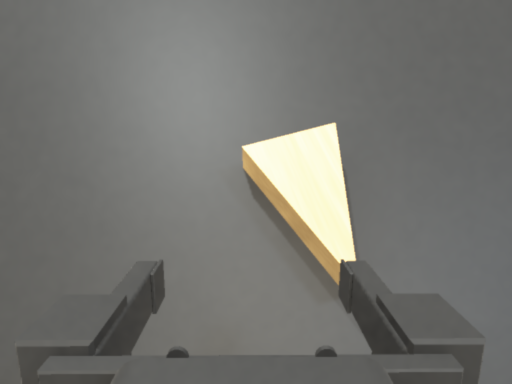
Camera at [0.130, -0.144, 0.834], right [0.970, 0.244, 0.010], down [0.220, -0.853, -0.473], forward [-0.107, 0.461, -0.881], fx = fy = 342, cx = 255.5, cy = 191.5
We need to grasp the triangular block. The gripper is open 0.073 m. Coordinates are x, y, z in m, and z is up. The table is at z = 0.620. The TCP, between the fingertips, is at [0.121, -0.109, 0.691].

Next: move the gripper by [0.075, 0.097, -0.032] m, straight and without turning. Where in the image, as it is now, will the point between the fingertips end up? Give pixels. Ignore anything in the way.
[411, 167]

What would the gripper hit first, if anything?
Nothing

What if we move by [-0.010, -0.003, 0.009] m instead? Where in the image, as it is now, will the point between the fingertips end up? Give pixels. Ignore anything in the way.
[225, 273]

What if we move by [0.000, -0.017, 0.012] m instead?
[240, 316]

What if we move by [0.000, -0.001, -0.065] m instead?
[251, 308]
